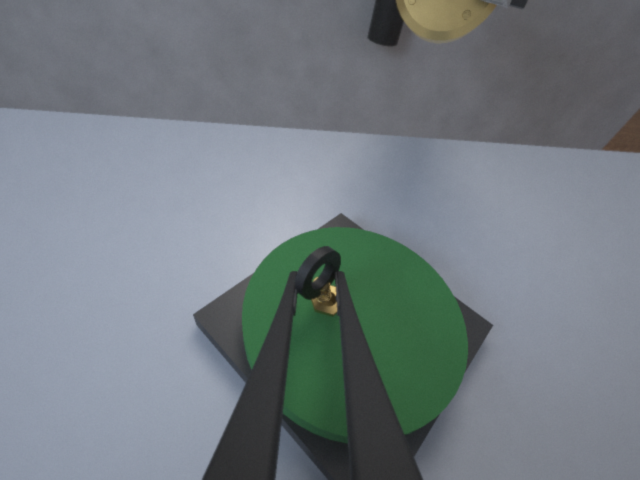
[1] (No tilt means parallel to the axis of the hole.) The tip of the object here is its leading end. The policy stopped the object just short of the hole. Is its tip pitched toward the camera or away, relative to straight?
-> Its tip is pitched away from the camera.

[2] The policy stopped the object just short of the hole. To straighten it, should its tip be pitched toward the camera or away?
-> Its tip should be pitched toward the camera.

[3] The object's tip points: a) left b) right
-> b

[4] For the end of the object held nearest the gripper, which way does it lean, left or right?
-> left

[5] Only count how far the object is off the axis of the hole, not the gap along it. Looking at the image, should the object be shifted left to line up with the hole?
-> No

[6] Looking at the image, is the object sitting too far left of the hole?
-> Yes

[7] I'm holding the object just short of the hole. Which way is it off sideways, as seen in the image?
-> Left.
